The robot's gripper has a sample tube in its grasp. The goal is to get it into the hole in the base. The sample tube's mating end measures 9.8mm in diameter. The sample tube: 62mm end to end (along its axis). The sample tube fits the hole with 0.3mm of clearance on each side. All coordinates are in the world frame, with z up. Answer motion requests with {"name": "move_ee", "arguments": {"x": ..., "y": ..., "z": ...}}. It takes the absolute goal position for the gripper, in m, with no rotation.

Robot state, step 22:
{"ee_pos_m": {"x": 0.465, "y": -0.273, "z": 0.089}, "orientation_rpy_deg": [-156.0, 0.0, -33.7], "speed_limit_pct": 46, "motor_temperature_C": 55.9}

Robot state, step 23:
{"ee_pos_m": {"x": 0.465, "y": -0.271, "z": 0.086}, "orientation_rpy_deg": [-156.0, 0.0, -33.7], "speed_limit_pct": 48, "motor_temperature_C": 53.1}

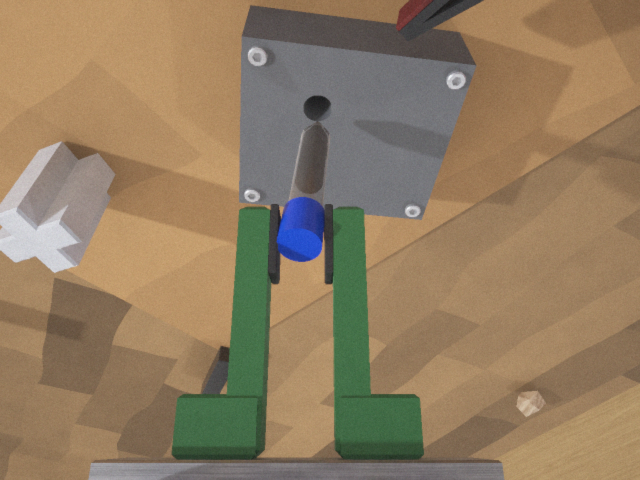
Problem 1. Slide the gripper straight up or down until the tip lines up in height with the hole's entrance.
{"name": "move_ee", "arguments": {"x": 0.465, "y": -0.271, "z": 0.077}}
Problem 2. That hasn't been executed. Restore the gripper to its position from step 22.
{"name": "move_ee", "arguments": {"x": 0.465, "y": -0.273, "z": 0.089}}
